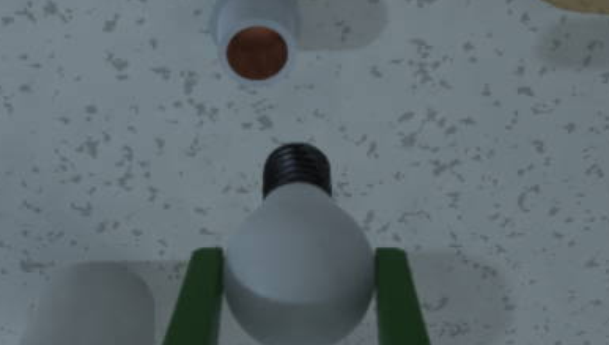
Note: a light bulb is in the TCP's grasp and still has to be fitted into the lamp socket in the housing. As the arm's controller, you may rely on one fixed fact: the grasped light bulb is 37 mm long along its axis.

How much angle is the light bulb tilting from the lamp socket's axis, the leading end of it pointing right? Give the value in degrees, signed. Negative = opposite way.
3
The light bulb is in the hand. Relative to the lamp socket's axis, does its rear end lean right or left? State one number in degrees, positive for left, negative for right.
3
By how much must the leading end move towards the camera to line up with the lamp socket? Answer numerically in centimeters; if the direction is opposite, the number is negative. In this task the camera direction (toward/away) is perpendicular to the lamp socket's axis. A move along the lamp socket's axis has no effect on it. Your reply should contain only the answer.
0.80
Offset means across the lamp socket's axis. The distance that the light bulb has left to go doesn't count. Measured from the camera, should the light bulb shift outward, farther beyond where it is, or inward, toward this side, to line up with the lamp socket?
Inward
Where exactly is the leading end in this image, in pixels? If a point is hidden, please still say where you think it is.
[296, 168]
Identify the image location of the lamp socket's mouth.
[257, 53]
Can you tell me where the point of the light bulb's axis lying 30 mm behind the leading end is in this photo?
[299, 293]
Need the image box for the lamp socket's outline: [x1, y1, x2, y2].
[226, 26, 288, 80]
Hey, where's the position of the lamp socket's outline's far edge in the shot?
[260, 80]
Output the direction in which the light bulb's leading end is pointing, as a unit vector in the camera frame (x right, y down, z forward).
[-0.04, -0.49, 0.87]
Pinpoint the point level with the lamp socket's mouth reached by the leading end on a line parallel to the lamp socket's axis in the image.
[286, 85]
